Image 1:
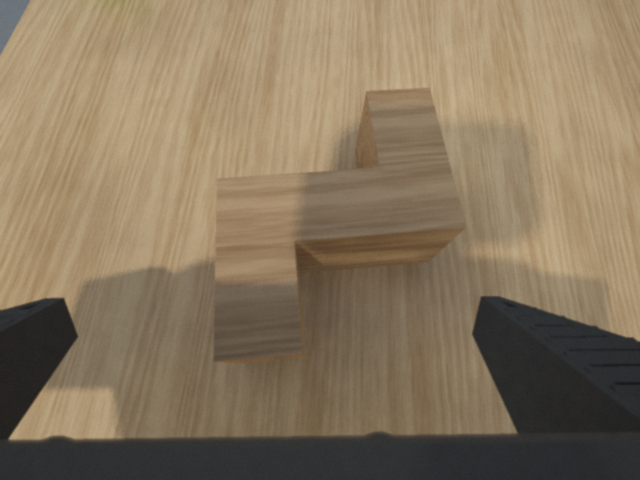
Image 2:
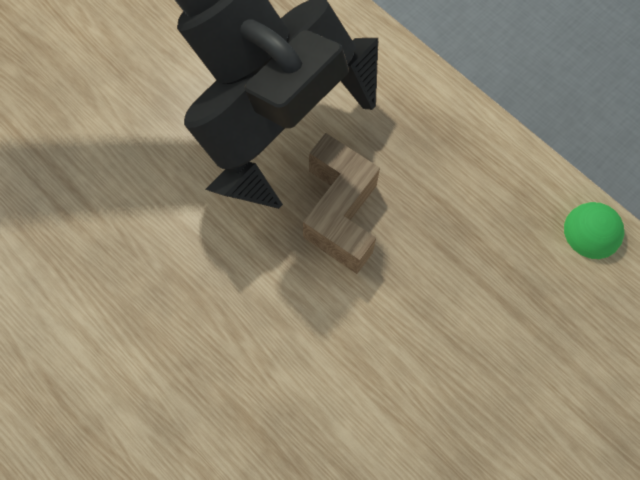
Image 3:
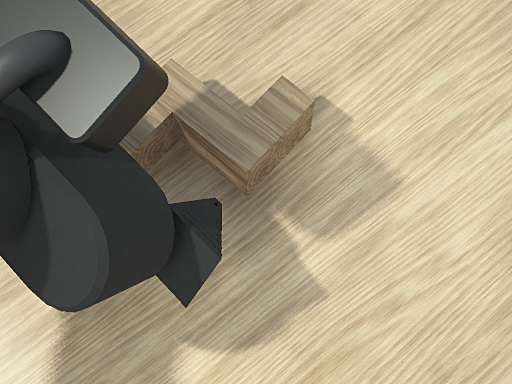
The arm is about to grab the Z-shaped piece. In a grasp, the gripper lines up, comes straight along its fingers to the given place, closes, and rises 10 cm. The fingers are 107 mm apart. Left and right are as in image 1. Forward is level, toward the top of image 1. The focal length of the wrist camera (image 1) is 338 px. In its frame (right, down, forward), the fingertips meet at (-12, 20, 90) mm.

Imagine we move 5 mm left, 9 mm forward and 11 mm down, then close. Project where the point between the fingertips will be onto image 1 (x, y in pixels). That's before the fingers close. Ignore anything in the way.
(265, 290)

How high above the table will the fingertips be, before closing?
21 mm

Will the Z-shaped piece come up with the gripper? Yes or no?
Yes

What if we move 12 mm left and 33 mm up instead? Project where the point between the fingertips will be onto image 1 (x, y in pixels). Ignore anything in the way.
(188, 289)

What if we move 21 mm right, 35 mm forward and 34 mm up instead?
(369, 120)

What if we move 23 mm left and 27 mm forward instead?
(201, 222)
